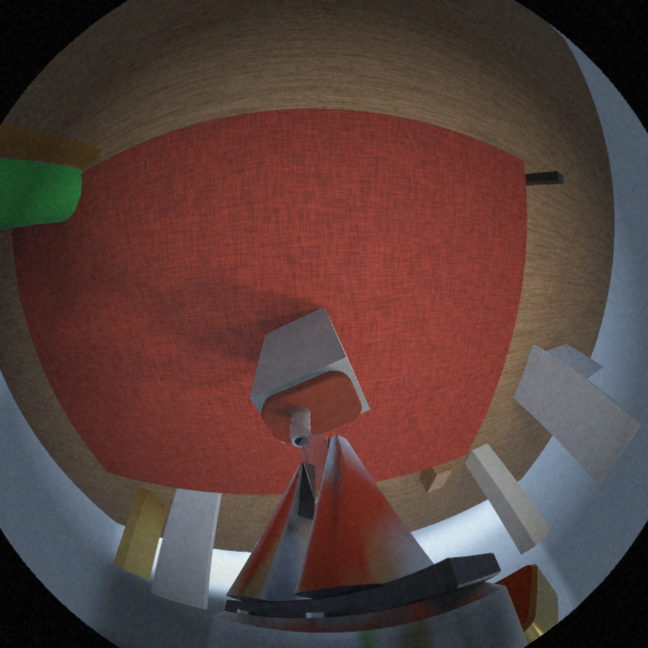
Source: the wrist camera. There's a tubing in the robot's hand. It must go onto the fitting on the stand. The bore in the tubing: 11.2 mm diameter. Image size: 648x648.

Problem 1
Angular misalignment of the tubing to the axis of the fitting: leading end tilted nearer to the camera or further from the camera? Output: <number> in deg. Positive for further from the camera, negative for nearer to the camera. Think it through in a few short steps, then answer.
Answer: Leading end at [314, 444]
10 mm back along its center line: [319, 458]
If it were straight, that would be at [315, 459]
The difference has a component of 0.5 px nearer to the camera
At about 1.47 px/mm, that's 0.5 / 1.47 = 0.3 mm
Its rear end leans asin(0.3 / 10) = 2° that way, so its leading end points further from the camera
So: +2

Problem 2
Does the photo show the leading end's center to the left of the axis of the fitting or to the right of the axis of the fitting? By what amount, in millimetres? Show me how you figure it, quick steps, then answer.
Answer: Leading end at [314, 444], fitting at [300, 441]
Gap along the axis ≈ 2.0 mm
Pushed straight on, it lands at [313, 441]
Its miss has a component of 13.5 px to the right
Scale that way ≈ 2.11 px/mm
Offset = 13.5 / 2.11 = 6.4 mm
So: 6.4 mm right

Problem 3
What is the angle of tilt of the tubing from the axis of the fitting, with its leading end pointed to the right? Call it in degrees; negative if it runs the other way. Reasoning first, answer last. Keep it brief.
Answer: Leading end at [314, 444]
10 mm back along its center line: [319, 458]
If it were straight, that would be at [315, 459]
The difference has a component of 4.2 px to the right
At about 2.3 px/mm, that's 4.2 / 2.3 = 1.8 mm
Its rear end leans asin(1.8 / 10) = 10° that way, so its leading end points to the left
So: -10
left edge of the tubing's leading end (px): [298, 446]
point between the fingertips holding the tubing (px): [321, 453]
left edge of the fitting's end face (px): [291, 441]
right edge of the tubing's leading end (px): [328, 442]
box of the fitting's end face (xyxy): [291, 435, 309, 447]
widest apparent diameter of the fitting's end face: 18 px
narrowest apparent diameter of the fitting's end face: 12 px
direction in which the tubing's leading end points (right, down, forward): [-0.25, -0.23, 0.94]
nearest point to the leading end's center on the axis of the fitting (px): [300, 444]
